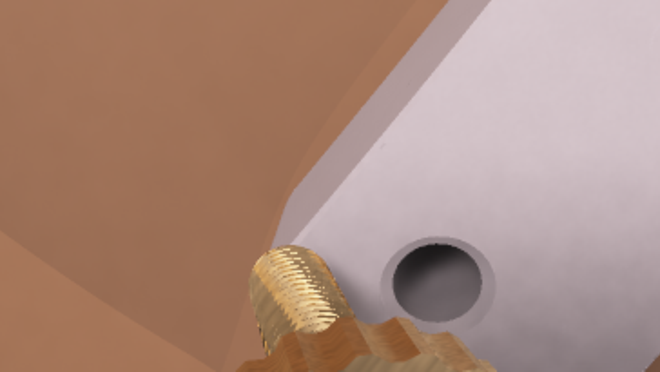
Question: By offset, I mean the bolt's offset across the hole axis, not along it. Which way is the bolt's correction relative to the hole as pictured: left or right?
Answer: Right
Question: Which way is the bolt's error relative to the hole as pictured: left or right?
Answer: Left
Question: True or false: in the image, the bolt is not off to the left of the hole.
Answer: False
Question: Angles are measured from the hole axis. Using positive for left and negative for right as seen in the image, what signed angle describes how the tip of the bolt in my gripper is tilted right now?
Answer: 12.7°
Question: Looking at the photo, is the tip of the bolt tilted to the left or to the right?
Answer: To the left.
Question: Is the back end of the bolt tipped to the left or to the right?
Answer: right
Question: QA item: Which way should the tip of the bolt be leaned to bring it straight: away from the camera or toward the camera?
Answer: The tip should be leaned 5.0° toward the camera.
